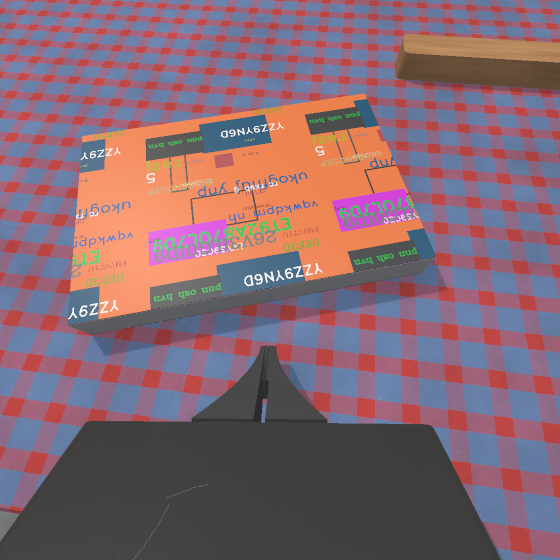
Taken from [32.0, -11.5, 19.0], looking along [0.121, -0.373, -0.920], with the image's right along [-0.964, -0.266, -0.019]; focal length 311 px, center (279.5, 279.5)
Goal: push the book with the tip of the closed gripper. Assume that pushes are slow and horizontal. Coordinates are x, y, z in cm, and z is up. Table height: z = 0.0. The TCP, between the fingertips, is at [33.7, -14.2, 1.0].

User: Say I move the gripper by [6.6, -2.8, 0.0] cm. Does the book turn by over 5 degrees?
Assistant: Yes

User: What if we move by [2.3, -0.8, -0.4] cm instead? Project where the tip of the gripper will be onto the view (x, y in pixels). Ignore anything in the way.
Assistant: [236, 331]

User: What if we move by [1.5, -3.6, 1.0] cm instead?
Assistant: [261, 285]
